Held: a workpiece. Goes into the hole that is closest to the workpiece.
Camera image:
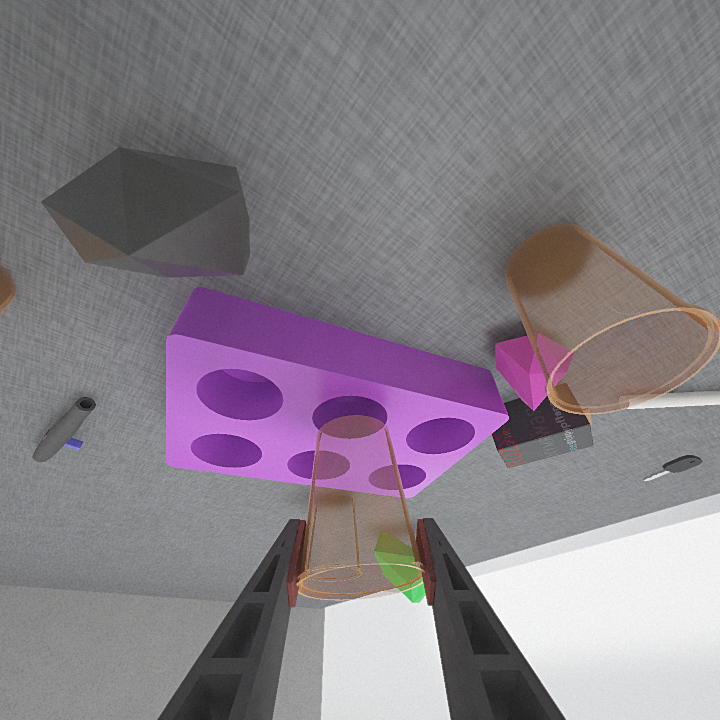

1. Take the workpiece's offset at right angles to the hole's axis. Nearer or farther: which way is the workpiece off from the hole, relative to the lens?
Farther
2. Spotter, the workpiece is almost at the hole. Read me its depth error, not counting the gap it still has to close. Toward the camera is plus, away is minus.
-1.7 mm
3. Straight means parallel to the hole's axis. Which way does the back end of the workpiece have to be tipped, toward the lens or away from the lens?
Away from the lens
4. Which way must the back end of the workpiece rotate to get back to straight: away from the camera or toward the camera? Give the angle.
Away from the camera, 2.1°
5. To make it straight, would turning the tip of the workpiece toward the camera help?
Yes
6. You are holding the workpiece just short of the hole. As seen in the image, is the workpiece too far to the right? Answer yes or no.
Yes
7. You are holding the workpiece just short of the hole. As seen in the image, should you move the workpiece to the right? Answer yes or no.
No
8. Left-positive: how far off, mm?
-1.6 mm
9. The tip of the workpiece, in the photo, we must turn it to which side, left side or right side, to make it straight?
right
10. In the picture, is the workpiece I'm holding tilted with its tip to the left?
Yes
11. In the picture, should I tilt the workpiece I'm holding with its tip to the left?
No
